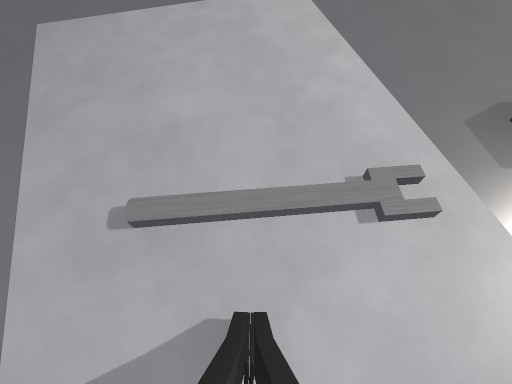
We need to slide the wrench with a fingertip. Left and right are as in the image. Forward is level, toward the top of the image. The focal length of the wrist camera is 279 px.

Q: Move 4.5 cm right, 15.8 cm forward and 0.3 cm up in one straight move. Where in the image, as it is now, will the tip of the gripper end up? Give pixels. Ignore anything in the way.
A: [305, 119]

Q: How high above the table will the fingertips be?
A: 1.0 cm

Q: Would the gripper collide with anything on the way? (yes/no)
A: yes

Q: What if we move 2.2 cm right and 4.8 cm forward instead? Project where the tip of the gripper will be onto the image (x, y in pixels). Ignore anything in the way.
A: [284, 245]

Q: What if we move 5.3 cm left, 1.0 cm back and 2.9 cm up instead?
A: [131, 345]
